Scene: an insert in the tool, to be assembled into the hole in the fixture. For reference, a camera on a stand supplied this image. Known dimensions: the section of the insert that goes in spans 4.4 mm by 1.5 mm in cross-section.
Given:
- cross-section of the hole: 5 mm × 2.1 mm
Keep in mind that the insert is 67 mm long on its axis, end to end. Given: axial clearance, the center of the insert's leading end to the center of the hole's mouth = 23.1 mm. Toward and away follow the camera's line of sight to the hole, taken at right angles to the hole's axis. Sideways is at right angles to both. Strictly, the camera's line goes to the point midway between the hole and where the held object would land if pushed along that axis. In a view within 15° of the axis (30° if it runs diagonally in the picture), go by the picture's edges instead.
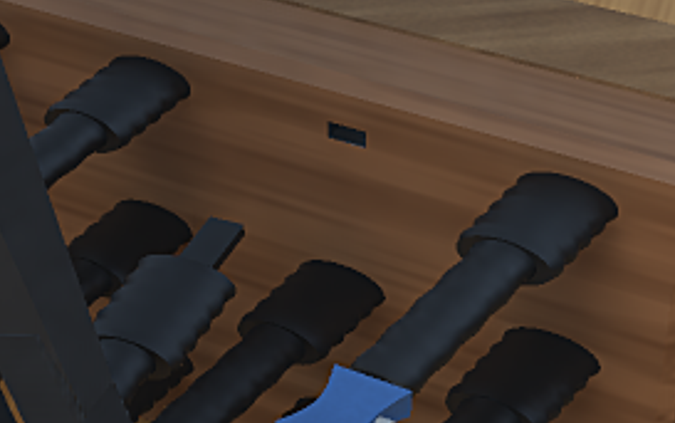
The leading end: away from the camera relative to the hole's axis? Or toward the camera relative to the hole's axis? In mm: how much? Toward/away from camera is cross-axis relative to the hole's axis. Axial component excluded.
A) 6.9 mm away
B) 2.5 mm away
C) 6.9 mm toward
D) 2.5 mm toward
B
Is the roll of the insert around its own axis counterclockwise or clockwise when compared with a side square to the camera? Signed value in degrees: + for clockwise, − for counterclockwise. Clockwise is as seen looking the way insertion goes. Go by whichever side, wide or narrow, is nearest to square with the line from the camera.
-32
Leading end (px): (227, 225)
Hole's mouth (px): (346, 134)
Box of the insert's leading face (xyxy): [210, 216, 245, 234]
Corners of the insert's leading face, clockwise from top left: (210, 216), (244, 224), (245, 234), (211, 226)
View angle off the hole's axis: 41 degrees
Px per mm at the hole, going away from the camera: 6.3
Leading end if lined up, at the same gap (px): (245, 222)
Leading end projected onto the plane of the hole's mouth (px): (329, 138)
